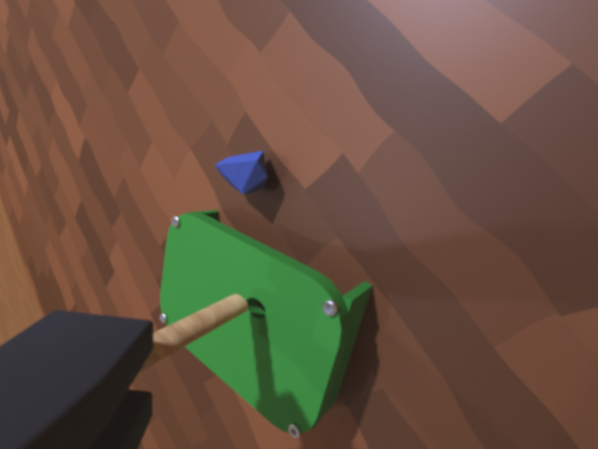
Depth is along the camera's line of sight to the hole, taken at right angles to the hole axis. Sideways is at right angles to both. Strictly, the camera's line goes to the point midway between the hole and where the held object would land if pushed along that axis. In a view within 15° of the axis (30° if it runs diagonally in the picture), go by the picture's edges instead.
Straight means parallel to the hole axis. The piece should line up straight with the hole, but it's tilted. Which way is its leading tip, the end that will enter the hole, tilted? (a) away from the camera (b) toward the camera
b
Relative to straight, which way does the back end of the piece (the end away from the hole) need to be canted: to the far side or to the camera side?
Camera side
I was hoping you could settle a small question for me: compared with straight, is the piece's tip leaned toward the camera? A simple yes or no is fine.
Yes
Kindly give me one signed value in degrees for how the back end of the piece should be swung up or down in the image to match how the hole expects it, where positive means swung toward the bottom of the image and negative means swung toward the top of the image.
-3°
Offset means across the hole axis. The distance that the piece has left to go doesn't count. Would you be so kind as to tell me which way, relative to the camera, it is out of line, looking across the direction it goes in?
Toward the camera
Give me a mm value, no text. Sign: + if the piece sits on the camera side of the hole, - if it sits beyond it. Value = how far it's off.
2.3
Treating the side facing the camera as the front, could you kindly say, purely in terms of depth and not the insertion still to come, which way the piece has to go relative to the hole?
Toward the back
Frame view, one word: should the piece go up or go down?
down
